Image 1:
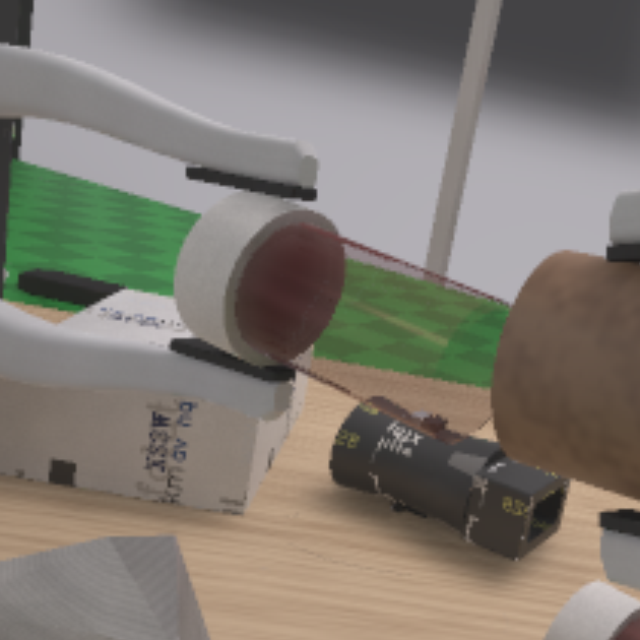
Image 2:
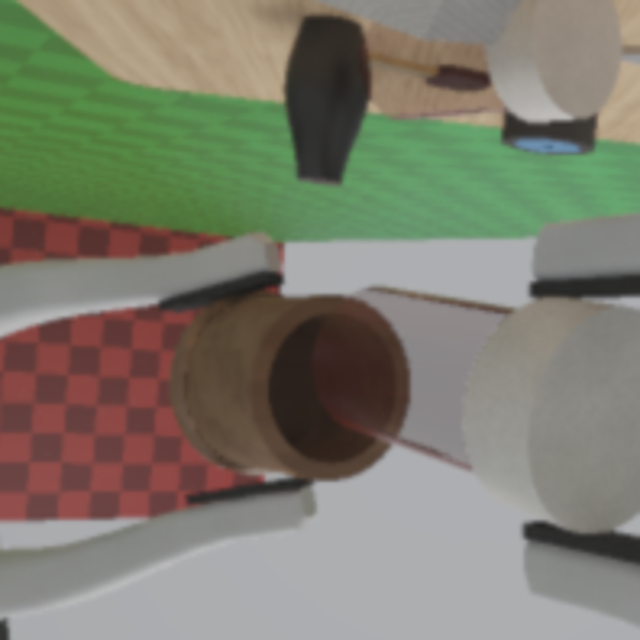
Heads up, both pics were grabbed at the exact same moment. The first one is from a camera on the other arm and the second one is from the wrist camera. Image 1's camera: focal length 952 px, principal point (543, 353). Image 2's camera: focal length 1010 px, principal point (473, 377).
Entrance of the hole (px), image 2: (335, 387)
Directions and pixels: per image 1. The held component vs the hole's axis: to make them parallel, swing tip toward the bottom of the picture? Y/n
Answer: No
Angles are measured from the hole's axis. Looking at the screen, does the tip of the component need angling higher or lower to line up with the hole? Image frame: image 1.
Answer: Higher
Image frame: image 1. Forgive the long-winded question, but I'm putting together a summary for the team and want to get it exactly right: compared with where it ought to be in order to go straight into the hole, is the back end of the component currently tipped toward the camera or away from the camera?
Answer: Toward
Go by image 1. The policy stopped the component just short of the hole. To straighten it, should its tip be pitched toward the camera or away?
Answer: Its tip should be pitched toward the camera.
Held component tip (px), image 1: (481, 374)
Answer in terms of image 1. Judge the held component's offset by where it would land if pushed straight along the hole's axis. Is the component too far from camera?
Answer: Yes
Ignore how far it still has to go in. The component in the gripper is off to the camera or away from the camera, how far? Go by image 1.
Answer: Away from the camera, 1 mm.
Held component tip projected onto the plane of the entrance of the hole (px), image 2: (335, 357)
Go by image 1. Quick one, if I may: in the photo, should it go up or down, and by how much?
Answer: Up, 5 mm
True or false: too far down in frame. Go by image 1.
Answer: True
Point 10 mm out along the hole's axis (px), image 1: (495, 343)
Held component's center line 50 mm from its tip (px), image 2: (584, 414)
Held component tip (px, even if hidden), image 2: (372, 358)
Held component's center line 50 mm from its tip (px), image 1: (260, 277)
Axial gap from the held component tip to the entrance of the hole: 12 mm
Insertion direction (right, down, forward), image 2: [-0.65, -0.03, 0.76]
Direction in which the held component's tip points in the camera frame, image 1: [0.84, 0.35, -0.42]
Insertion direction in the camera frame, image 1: [0.87, 0.22, -0.45]
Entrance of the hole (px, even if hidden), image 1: (550, 357)
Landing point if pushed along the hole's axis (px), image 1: (544, 391)
